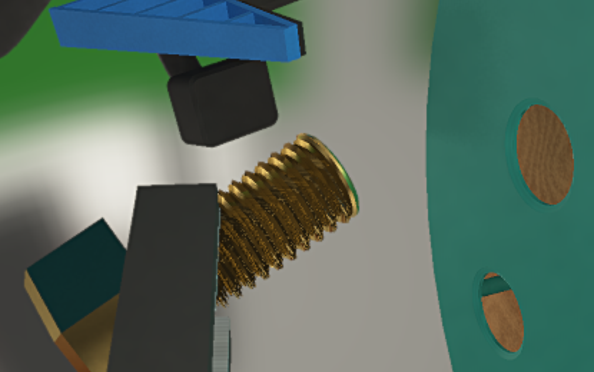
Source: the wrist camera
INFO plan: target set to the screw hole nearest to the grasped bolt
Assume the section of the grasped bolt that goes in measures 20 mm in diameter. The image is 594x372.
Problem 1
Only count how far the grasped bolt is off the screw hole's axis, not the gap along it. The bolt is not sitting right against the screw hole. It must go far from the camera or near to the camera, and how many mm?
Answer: Far from the camera, by 2 mm.

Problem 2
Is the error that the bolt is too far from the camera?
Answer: No

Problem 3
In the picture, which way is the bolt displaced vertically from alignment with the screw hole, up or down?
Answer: Up

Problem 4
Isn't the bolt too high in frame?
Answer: Yes

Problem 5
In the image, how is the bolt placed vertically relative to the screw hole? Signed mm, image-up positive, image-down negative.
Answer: +6 mm

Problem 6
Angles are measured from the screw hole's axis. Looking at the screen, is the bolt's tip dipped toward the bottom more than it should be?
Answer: No

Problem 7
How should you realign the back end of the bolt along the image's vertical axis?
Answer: Tilt it up
